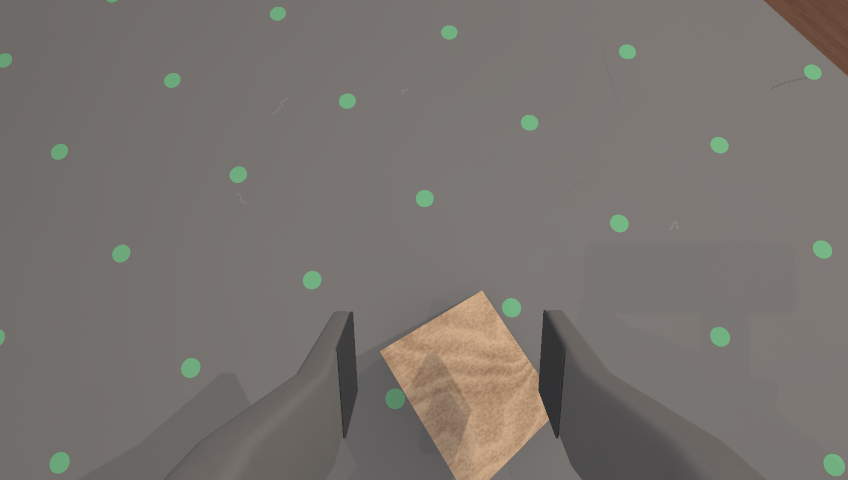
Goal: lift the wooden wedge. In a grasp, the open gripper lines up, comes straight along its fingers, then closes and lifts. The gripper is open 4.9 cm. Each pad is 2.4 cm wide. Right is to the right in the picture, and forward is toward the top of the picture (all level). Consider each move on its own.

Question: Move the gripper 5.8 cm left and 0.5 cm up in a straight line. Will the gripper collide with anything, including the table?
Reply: No.

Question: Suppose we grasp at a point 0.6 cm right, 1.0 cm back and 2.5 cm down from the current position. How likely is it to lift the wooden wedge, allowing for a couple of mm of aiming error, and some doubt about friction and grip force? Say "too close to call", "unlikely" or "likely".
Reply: unlikely
